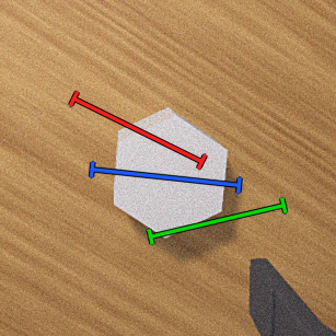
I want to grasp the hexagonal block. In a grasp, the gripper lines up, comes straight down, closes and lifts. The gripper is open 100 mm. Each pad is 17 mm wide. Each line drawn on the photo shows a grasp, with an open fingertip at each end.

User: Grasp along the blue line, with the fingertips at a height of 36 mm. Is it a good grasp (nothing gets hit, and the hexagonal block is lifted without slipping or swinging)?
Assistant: Yes
